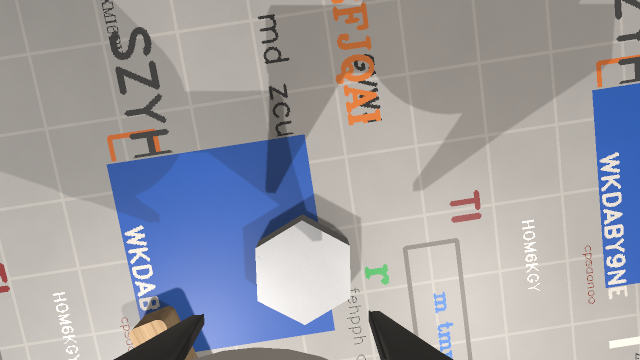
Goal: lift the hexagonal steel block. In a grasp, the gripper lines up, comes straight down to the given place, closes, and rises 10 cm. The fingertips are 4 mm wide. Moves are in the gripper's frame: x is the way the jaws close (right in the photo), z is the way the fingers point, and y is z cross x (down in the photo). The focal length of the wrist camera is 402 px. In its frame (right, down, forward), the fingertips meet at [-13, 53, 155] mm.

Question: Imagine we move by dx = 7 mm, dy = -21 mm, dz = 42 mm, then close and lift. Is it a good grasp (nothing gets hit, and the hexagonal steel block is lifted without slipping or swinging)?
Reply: No

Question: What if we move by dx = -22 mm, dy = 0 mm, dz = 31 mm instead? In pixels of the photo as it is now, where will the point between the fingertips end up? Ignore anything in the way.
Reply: [243, 287]

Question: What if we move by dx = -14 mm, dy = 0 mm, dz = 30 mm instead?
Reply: [259, 288]
